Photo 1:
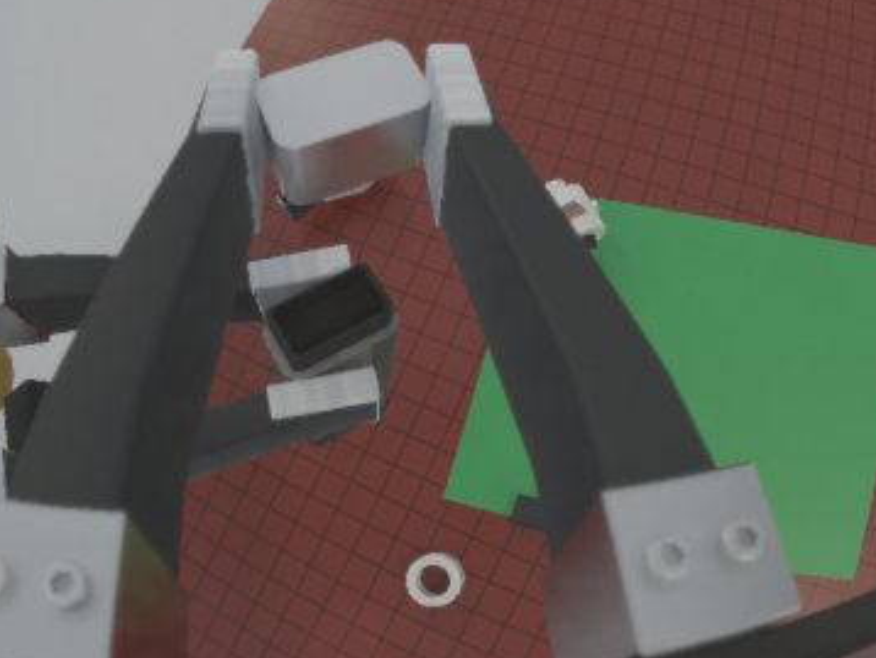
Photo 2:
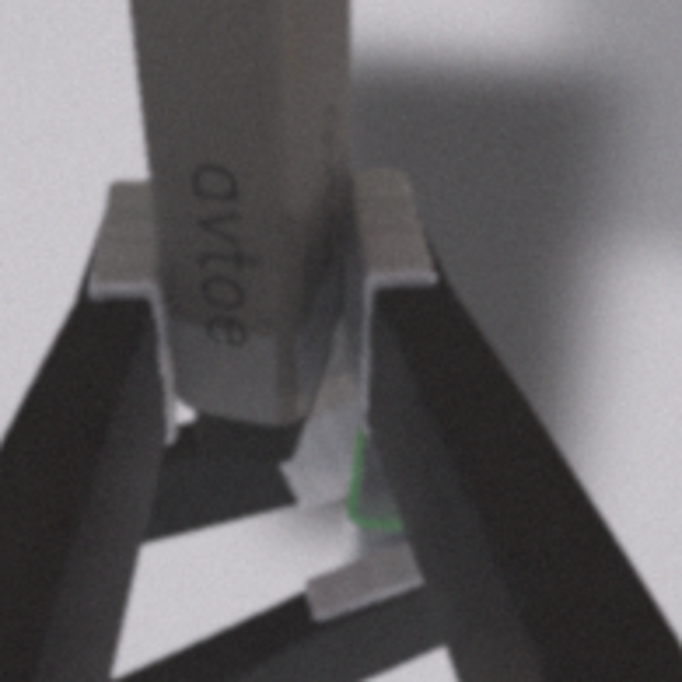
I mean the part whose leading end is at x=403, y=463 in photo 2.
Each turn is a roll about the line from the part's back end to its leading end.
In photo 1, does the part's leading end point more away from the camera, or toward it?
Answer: away
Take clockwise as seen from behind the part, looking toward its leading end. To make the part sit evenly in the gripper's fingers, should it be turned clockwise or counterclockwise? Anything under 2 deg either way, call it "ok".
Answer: clockwise
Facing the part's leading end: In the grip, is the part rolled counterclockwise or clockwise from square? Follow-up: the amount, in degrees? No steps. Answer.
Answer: 19.8 deg clockwise
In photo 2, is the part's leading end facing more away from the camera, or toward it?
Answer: toward
